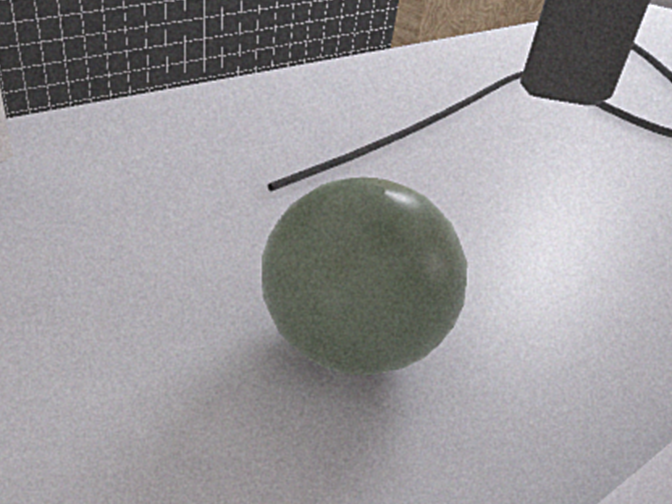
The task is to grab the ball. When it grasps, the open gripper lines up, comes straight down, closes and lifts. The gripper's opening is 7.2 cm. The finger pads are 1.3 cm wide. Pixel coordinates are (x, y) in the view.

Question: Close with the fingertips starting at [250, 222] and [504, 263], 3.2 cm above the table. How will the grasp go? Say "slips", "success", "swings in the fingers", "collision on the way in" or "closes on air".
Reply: success
